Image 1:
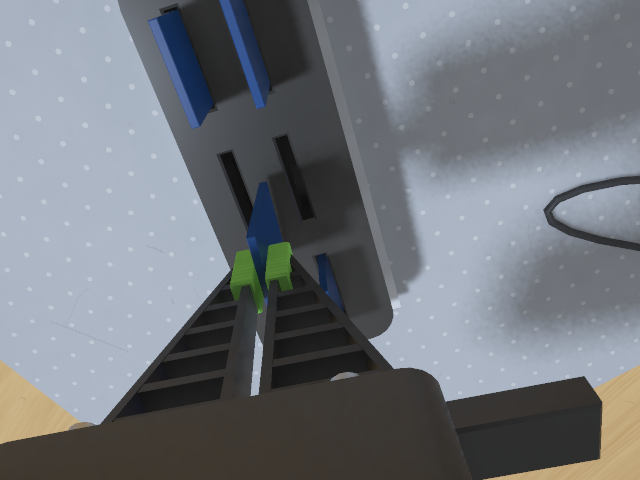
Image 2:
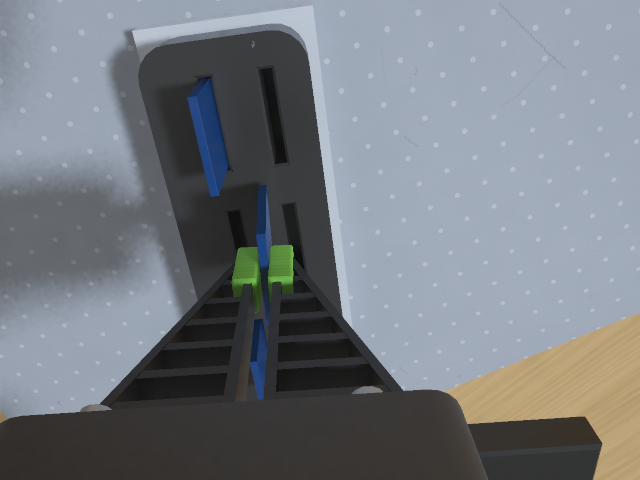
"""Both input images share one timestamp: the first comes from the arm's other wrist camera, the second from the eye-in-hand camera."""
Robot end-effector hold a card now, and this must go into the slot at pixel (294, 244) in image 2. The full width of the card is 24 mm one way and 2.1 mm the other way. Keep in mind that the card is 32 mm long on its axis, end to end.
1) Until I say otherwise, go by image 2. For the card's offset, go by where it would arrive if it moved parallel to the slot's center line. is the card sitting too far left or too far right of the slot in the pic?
too far left
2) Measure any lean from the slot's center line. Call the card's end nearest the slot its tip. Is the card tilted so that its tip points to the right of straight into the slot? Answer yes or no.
no
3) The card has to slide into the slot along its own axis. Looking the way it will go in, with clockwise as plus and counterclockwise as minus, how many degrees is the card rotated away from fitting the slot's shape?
+5°
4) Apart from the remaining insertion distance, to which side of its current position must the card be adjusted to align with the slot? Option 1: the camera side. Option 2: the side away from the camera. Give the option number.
2
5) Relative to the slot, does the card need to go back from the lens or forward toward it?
Back from the lens, 7.2 mm.
